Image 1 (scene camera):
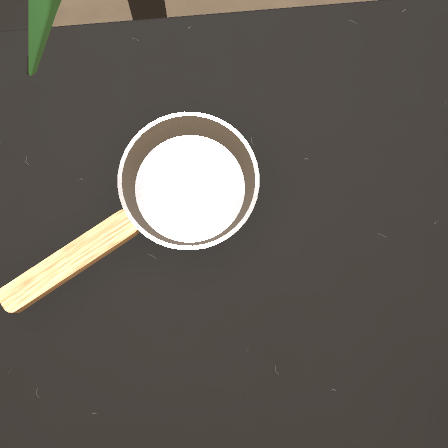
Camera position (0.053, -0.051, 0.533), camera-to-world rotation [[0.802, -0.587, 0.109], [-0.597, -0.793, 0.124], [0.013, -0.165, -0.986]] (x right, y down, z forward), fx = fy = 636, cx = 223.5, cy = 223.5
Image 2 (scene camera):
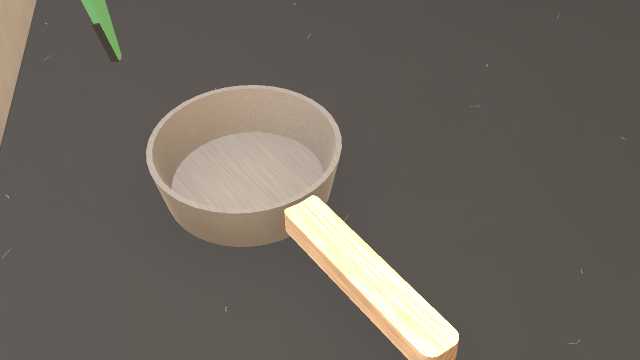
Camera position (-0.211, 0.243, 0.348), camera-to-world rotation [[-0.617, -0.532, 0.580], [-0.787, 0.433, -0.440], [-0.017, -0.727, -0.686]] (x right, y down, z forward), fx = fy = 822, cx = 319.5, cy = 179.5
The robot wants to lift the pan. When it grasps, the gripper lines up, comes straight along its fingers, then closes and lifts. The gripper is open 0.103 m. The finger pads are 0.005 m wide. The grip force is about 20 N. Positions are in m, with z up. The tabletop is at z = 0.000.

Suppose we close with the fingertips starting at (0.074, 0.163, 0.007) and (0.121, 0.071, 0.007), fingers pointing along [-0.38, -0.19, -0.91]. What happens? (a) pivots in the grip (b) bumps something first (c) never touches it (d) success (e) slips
a
